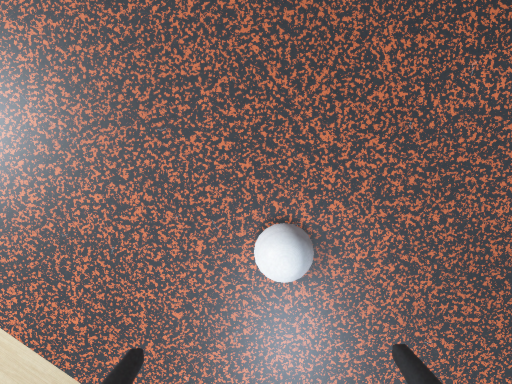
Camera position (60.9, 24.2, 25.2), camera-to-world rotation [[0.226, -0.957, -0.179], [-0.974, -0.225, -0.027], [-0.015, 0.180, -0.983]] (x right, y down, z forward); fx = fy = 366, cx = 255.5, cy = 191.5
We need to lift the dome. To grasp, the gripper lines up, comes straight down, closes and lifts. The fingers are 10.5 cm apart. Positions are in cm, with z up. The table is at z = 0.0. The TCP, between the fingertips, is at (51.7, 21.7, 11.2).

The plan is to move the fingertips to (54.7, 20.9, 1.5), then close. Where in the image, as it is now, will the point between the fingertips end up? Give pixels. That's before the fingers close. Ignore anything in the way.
(288, 227)

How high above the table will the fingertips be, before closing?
1.5 cm

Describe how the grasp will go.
The fingers miss it, and close on air.

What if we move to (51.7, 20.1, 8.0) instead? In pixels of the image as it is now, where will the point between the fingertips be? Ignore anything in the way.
(296, 321)
